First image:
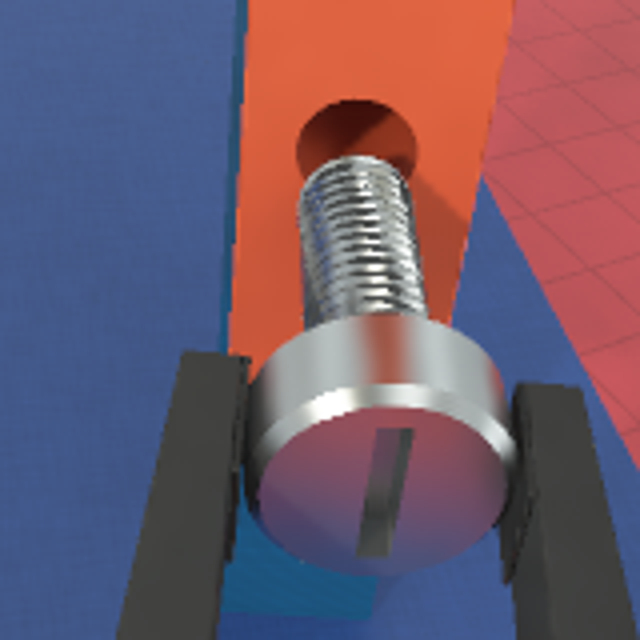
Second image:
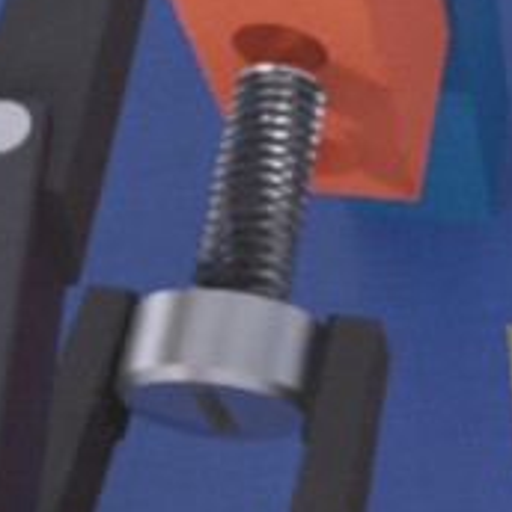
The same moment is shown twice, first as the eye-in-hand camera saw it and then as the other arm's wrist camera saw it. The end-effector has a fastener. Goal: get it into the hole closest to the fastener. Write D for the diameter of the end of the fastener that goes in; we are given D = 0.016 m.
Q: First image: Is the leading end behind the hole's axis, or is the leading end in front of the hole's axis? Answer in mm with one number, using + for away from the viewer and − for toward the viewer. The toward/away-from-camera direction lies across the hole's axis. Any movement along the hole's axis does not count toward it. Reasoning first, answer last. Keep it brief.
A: The first image: leading end at (355, 201), hole at (356, 153)
The second image: leading end at (281, 84), hole at (279, 49)
Let g be the gap along the axis, d the offset away from the first image's camera, and s the offset to the right in the first image
s ≈ -0.4 mm
In the first image it looks 6.3 mm out along the axis: 0.53 g + 0.85 d = 6.3
In the second image it looks 5.7 mm out along the axis: 0.88 g + 0.44 d - 0.21 s = 5.7
Solving: g = 3.9 mm, d = 5.0 mm
Answer: 5.0
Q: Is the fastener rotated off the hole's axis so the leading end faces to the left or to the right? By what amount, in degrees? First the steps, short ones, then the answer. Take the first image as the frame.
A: Leading end at (355, 201)
50 mm back along its center line: (379, 459)
If it were straight, that would be at (359, 456)
The difference has a component of 20.4 px to the right
At about 8.94 px/mm, that's 20.4 / 8.94 = 2.3 mm
Its tail end leans asin(2.3 / 50) = 3° that way, so its leading end points to the left
Answer: left, 3°
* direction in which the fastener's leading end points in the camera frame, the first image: [-0.07, -0.72, 0.69]
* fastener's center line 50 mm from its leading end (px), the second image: (223, 374)
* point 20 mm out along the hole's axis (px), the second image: (252, 154)
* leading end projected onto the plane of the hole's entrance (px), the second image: (286, 64)
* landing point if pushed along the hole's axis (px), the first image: (354, 185)
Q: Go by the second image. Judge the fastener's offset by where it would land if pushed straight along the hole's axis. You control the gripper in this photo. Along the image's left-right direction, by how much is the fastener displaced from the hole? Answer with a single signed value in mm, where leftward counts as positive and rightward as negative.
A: -1.8 mm
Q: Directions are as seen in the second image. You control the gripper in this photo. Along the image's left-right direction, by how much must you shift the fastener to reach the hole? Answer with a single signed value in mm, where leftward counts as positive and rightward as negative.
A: +1.8 mm
